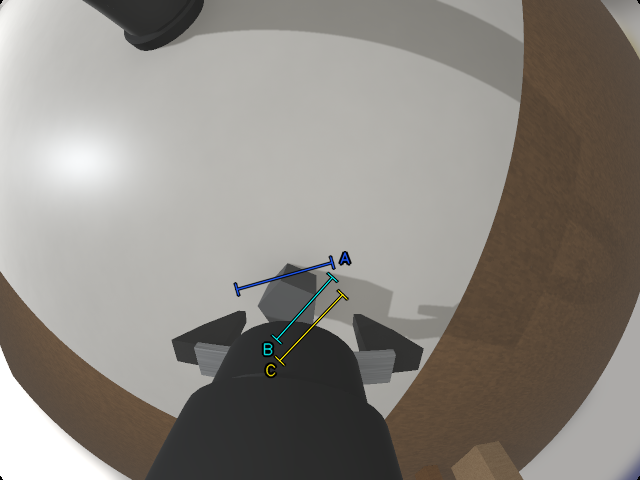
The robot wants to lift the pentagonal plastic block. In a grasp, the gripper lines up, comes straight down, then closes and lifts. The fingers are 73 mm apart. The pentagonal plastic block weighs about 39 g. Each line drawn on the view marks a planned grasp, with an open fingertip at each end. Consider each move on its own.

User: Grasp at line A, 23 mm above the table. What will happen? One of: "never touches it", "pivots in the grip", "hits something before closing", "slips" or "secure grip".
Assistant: slips

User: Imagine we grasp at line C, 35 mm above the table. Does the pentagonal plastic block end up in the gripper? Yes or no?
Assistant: No
